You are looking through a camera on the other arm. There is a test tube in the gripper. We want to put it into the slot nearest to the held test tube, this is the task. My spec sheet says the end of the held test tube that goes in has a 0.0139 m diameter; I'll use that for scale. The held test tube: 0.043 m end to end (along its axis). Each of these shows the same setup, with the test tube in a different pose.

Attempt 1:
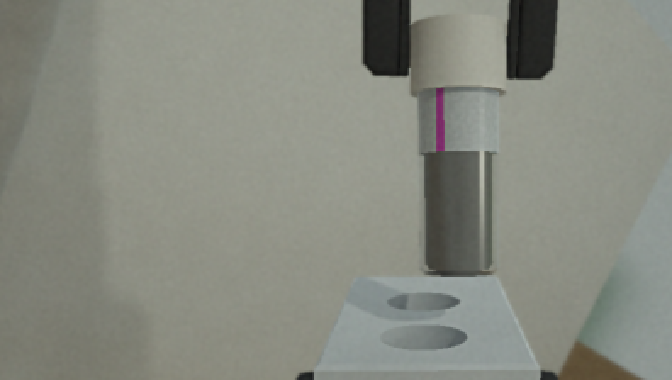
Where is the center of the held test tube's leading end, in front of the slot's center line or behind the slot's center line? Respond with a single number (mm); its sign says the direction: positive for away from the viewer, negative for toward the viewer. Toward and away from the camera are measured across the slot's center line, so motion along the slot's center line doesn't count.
3

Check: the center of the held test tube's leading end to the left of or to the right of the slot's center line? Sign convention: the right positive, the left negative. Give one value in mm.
6
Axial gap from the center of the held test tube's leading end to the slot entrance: 11 mm

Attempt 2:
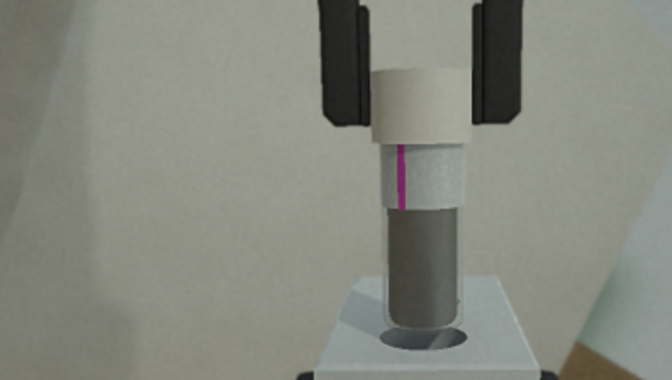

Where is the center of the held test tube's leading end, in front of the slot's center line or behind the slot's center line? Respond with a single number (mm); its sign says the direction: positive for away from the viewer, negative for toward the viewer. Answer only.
0

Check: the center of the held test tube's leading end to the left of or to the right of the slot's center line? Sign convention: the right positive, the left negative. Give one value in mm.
0
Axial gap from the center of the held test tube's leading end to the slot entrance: 2 mm

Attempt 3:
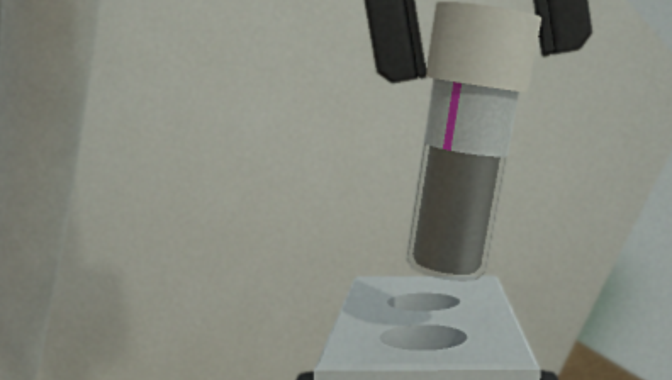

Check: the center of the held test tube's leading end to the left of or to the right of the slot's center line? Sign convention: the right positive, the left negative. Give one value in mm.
4
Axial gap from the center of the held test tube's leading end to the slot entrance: 12 mm

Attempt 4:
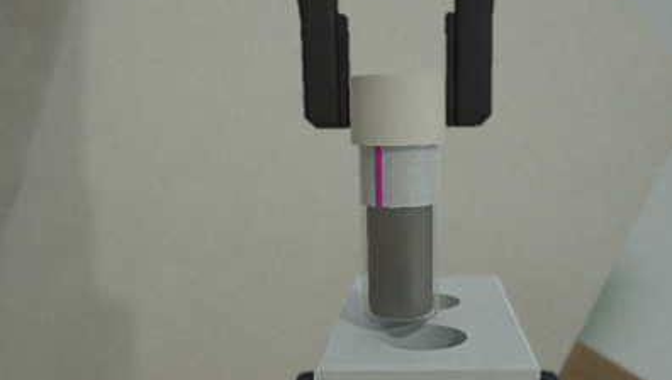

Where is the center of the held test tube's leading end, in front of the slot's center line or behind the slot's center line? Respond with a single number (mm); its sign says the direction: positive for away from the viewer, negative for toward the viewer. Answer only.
7

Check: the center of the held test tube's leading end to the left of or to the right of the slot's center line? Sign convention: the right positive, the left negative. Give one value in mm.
-4
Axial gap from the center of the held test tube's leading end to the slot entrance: 2 mm

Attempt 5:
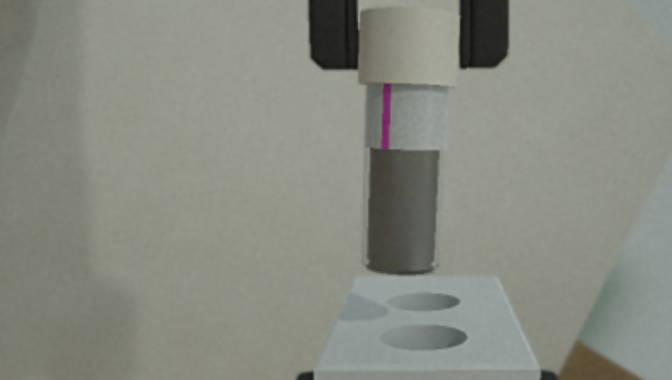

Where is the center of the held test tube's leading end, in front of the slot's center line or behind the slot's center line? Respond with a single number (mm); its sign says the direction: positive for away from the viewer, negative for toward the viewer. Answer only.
3

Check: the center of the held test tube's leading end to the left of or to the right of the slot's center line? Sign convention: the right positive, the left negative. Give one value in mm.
-4
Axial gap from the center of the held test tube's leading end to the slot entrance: 12 mm

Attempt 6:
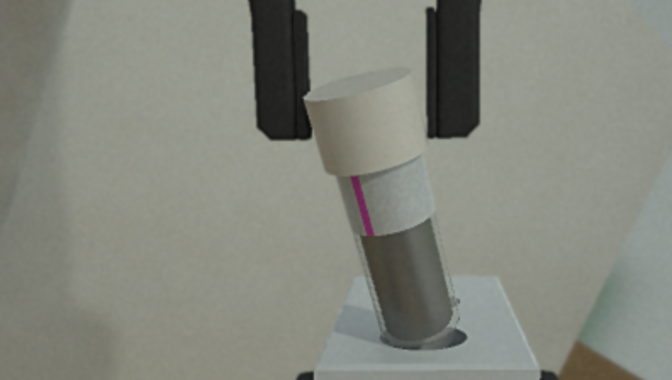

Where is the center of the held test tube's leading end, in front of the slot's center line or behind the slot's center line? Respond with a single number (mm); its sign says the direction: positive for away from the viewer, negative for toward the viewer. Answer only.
-2

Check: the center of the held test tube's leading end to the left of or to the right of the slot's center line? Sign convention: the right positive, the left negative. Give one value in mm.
0
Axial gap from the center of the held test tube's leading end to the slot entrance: 2 mm

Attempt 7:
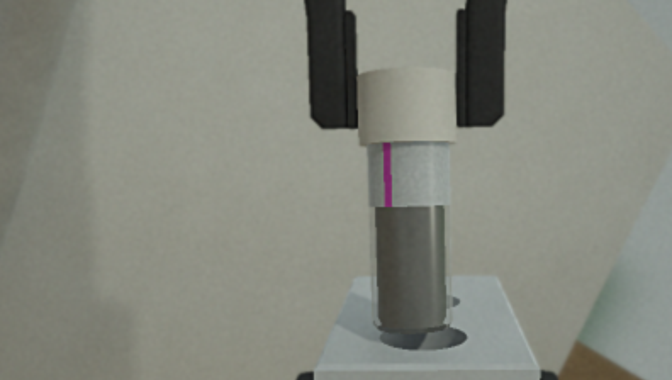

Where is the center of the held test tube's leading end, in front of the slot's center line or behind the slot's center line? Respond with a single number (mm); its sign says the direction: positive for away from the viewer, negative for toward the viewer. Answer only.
-1

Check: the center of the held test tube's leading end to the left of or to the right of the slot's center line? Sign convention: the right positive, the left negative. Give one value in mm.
-2
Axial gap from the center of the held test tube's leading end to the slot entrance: 2 mm

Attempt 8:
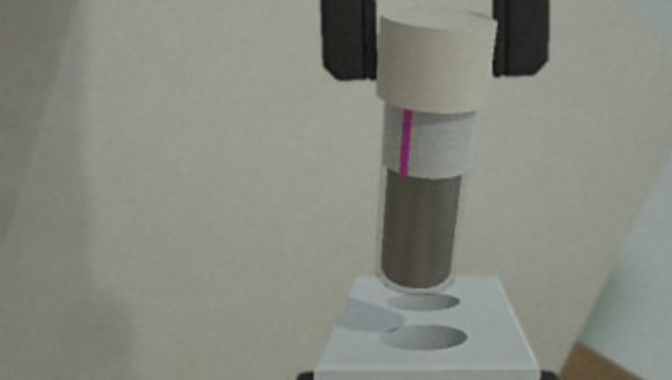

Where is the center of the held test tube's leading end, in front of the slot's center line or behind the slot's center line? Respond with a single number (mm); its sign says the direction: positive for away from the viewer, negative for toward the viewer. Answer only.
-1

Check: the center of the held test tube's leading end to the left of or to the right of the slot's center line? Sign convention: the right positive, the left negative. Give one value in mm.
-1
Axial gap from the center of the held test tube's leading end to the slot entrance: 11 mm
